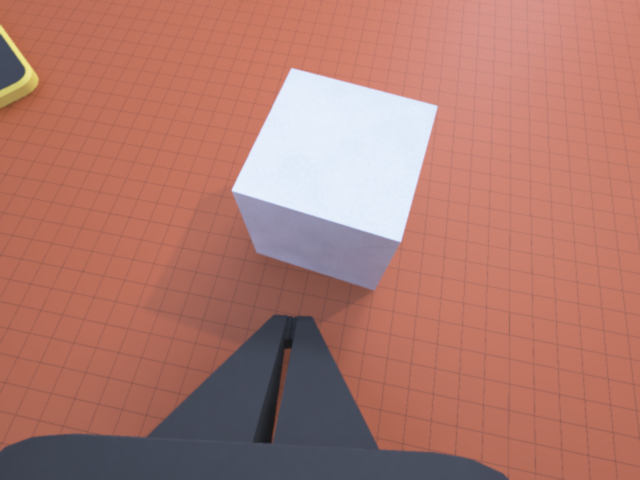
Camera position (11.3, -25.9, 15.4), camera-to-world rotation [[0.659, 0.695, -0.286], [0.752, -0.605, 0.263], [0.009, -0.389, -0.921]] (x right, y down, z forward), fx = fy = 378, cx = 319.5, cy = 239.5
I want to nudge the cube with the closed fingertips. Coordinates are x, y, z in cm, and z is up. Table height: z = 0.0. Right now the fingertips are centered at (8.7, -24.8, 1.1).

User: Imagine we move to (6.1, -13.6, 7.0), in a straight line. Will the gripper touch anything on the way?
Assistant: Yes.

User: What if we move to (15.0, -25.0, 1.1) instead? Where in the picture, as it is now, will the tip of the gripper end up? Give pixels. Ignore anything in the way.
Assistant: (411, 469)
